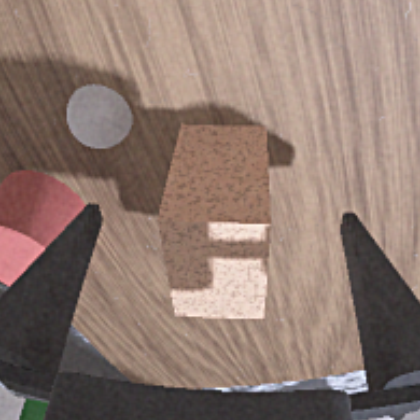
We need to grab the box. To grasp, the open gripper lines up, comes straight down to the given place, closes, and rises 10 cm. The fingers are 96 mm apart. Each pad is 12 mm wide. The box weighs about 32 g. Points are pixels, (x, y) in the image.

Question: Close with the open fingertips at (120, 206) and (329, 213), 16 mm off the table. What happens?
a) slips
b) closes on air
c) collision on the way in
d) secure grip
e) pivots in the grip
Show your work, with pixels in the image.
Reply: Way in: clear.
The fingers overlap it by 42 mm from their tips.
Width at the pads: 36 mm
Once gripped, the pads press on it head-on.
Weight: about 32 g
Center of mass: (220, 223), 7 mm horizontally from the middle of where it's gripped
The pads can hold that.
Answer: d
